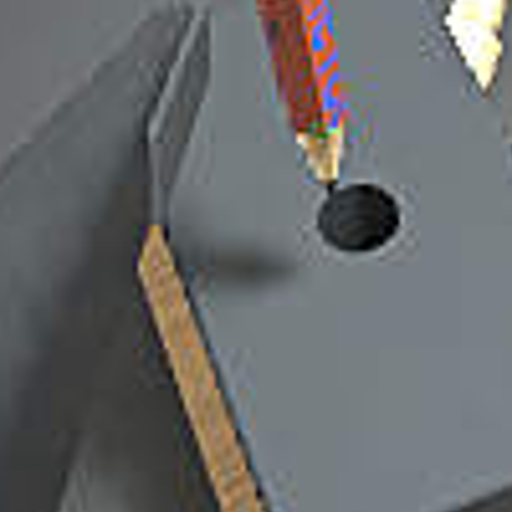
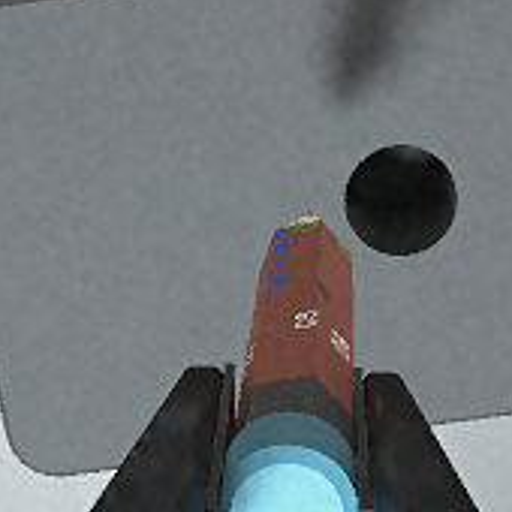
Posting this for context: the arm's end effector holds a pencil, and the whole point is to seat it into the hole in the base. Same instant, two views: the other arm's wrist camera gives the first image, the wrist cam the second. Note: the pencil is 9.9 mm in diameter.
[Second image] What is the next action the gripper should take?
Move the pencil 11.6 mm to the right and 4.3 mm toward the bottom of the picture. Then push it straight in.
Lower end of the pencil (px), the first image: (332, 193)
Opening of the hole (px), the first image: (358, 218)
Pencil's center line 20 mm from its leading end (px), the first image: (316, 118)
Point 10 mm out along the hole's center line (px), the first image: (352, 185)
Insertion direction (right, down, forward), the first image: [0.05, 0.62, 0.78]
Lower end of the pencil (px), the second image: (309, 216)
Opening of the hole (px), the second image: (400, 201)
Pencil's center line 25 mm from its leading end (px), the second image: (305, 274)
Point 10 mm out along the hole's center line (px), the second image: (404, 220)
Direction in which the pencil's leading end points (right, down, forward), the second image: [0.00, -0.36, 0.93]
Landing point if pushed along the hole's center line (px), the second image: (310, 168)
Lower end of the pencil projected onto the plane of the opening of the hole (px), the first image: (348, 277)

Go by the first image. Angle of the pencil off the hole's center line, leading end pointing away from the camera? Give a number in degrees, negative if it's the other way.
1

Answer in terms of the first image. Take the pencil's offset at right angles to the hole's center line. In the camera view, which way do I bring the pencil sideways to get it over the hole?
To the right

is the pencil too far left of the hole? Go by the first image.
yes
